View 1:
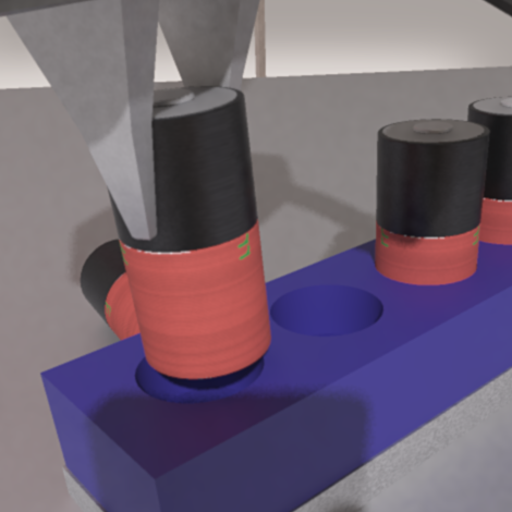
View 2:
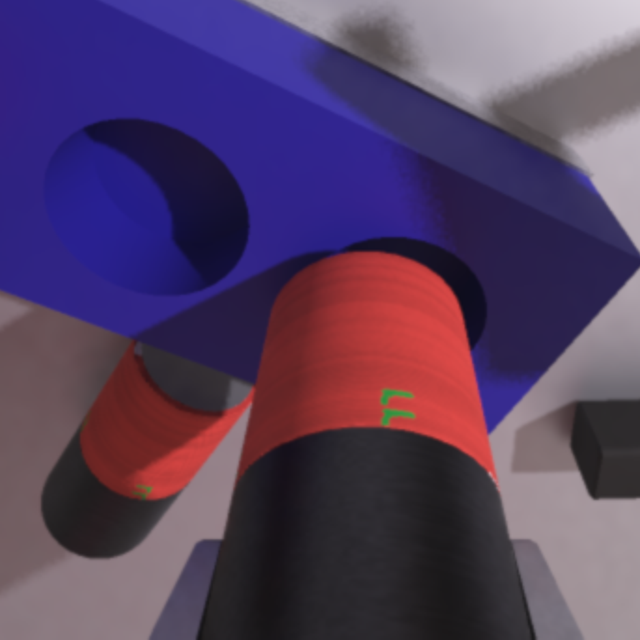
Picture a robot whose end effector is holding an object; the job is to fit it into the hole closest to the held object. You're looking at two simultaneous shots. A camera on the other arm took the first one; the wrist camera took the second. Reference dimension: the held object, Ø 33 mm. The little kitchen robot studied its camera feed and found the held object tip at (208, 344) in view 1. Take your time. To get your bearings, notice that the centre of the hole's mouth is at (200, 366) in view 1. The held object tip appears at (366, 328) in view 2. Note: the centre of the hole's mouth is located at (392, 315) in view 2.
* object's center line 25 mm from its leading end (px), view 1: (193, 256)
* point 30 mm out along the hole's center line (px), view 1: (185, 258)
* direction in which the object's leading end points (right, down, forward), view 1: [0.09, 0.85, 0.52]
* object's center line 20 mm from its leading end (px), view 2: (366, 426)
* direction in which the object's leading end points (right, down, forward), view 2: [0.00, -0.50, 0.87]
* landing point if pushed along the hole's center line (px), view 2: (367, 312)
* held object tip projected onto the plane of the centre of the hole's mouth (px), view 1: (210, 358)

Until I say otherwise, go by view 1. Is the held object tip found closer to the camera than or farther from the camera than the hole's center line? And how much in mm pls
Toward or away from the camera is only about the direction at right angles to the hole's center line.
4 mm farther

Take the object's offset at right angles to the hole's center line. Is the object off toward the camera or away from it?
away

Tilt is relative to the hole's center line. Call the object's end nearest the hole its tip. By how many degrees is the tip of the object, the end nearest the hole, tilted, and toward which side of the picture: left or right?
2° to the right

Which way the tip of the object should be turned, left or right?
It should be turned to the left.

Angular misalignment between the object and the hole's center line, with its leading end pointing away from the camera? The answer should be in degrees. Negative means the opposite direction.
+1

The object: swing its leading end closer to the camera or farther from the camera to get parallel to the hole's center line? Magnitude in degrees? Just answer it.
1 deg closer

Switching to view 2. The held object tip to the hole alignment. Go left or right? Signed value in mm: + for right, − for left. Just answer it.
+5

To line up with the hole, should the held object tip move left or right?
right
